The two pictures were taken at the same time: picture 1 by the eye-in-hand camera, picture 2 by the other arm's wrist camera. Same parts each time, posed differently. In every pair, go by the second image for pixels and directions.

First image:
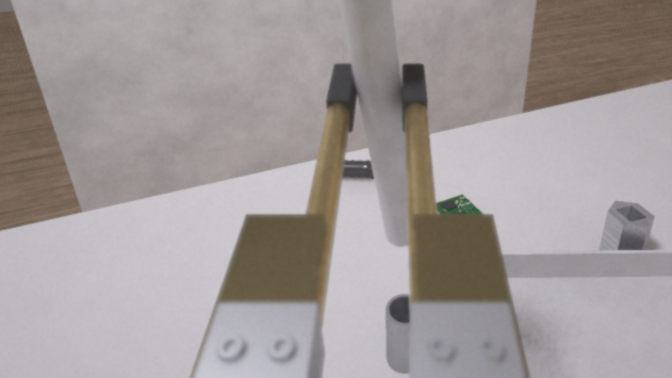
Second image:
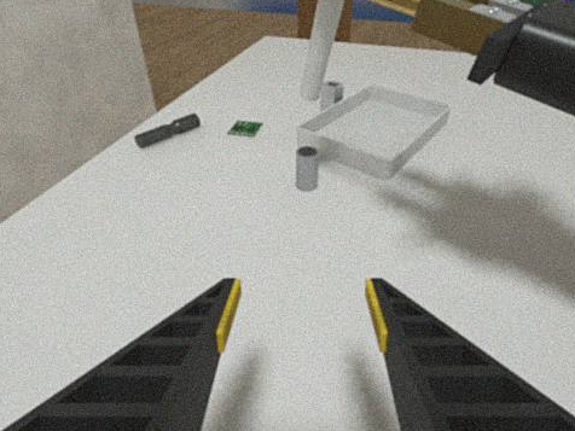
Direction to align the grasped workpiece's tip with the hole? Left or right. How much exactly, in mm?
0 mm
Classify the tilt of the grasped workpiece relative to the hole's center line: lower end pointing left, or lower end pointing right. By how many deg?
left, 9.6 degrees
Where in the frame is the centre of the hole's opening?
(307, 151)
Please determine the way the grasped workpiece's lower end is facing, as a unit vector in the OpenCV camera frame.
[-0.19, 0.64, 0.75]

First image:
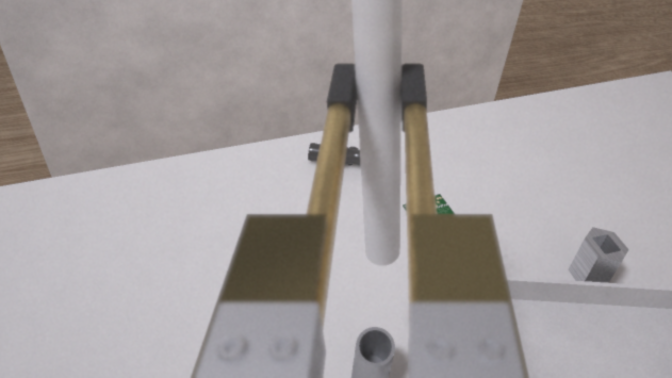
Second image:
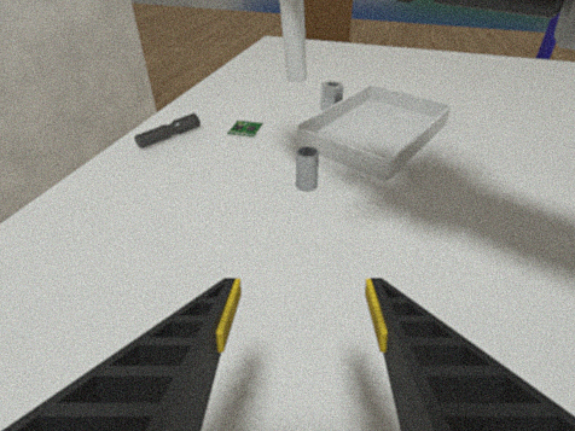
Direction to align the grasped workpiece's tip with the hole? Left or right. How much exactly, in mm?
right, 9 mm
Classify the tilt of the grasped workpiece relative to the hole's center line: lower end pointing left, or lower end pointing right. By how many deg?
right, 4.2 degrees
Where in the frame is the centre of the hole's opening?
(307, 151)
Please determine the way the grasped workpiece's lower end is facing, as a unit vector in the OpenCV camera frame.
[0.05, 0.76, 0.65]
